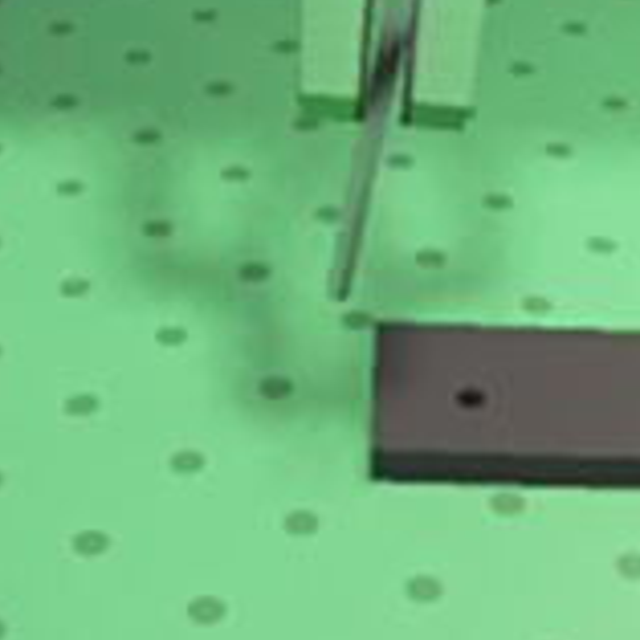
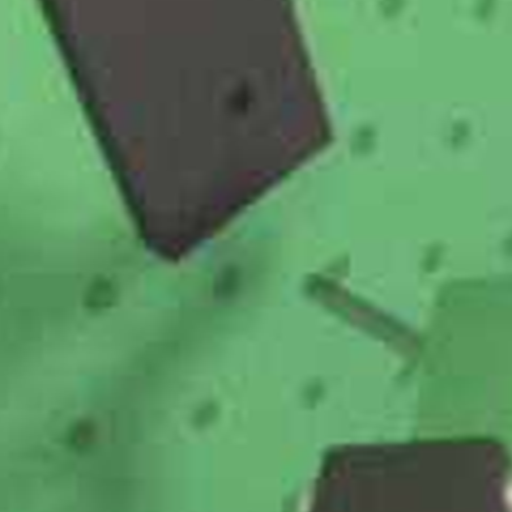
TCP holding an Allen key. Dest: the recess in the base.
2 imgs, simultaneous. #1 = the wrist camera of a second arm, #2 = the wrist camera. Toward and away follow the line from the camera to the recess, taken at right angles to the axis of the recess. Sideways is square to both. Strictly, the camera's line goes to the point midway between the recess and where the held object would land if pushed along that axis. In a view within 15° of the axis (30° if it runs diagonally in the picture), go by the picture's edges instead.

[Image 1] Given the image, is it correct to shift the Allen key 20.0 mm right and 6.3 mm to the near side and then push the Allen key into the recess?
Not yet. Tilt the Allen key's back end 10 deg left and 6 deg to the near side, pivoting on its leading end. Then make that move, and slide it straight in.
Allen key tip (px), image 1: [336, 295]
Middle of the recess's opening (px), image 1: [470, 397]
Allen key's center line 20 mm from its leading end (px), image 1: [362, 175]
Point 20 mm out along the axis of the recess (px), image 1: [478, 288]
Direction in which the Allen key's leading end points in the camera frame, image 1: [-0.16, 0.80, 0.58]
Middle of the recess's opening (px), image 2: [241, 102]
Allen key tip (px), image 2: [313, 285]
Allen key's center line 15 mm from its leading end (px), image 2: [382, 326]
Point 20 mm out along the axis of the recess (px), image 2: [348, 155]
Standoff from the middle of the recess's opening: 12.8 mm
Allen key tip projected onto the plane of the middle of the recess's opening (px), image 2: [248, 247]
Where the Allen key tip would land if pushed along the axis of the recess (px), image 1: [335, 364]
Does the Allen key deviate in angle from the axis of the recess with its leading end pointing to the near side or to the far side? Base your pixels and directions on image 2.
Far side
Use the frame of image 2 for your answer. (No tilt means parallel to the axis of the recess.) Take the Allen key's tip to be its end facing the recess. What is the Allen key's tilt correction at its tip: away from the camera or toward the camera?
The tip needs 11° toward the camera.
